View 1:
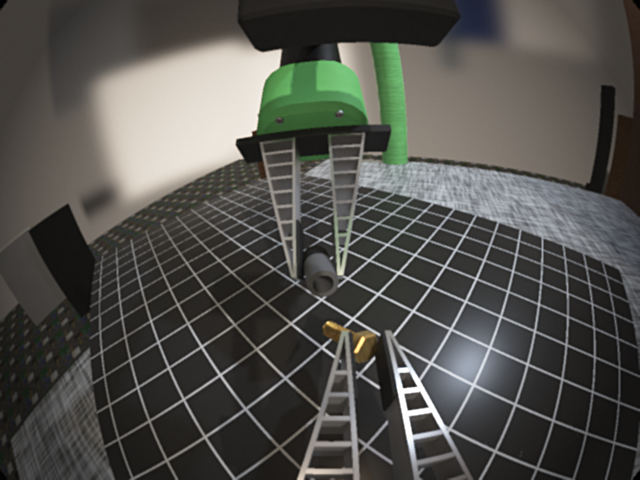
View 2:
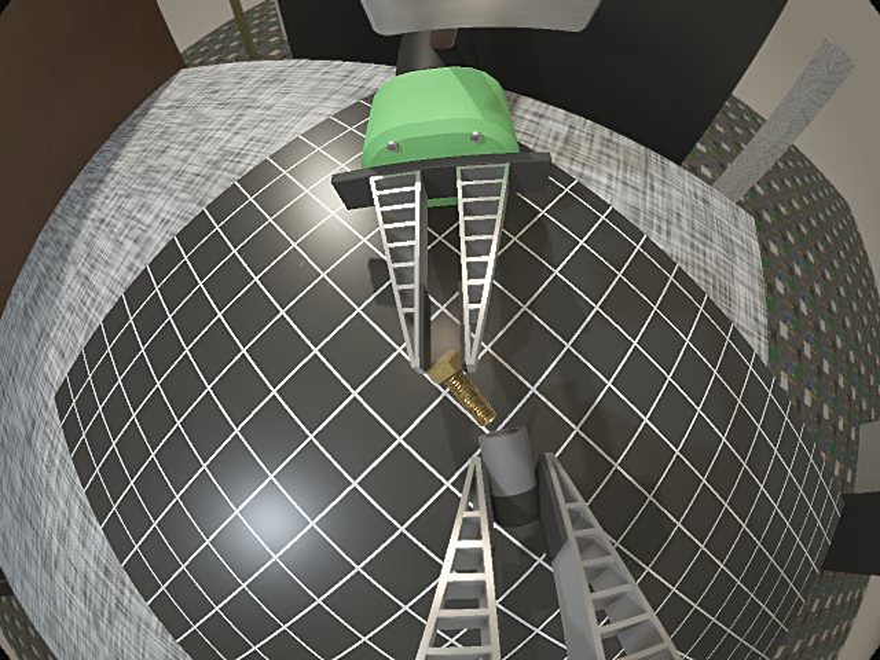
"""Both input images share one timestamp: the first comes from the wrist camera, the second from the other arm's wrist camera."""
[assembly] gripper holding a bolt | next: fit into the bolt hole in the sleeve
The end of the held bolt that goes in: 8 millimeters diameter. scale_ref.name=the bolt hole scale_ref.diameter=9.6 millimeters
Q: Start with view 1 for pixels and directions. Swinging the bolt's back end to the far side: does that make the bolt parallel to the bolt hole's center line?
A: Yes
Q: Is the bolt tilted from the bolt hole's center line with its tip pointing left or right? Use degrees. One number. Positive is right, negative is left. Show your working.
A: Tip at (328, 328)
20 mm back along its center line: (355, 342)
If it were straight, that would be at (336, 358)
The difference has a component of 22.3 px right
At about 2.29 px/mm, that's 22.3 / 2.29 = 9.7 mm
Its back end leans asin(9.7 / 20) = 29° that way, so its tip points left
Answer: -29
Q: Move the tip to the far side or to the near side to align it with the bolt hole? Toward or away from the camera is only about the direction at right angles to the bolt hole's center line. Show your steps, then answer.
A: View 1: tip at (328, 328), bolt hole at (323, 284)
View 2: tip at (487, 419), bolt hole at (502, 432)
Let g be the gap along the axis, d the offset away from view 1's camera, and s the offset to the right in view 1
s ≈ -3.2 mm
In view 1 it looks 22.1 mm out along the axis: 0.57 g + 0.82 d + 0.02 s = 22.1
In view 2 it looks 5.8 mm out along the axis: 0.99 g + 0.14 d - 0.04 s = 5.8
Solving: g = 2.1 mm, d = 25.6 mm
Answer: Near side
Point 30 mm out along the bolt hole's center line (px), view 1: (337, 330)
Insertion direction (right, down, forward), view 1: [-0.15, -0.39, 0.91]
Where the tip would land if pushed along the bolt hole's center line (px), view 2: (489, 425)
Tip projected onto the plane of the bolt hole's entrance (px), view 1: (327, 325)
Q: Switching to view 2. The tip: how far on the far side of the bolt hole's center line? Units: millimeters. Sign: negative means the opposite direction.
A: 25.4
